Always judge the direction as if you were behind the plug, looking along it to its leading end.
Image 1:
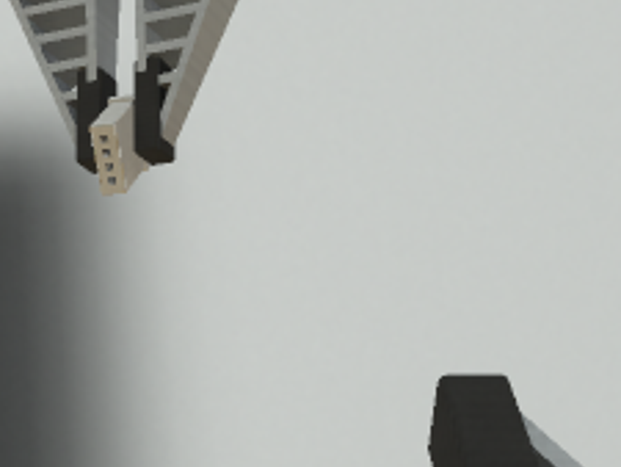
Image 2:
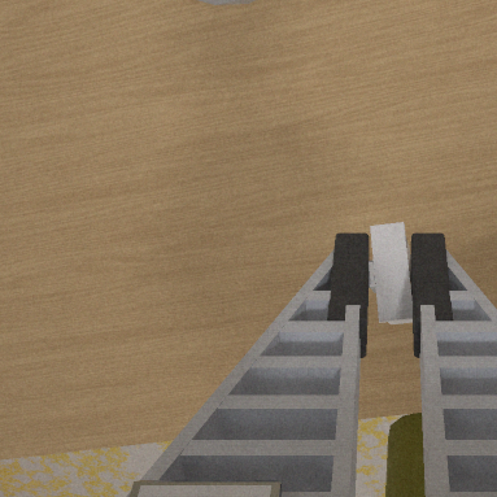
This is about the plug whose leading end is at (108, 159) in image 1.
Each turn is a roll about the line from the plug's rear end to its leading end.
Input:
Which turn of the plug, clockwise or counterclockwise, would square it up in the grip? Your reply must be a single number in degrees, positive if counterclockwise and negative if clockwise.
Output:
-6

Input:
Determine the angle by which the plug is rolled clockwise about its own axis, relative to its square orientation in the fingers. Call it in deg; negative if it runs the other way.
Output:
-6
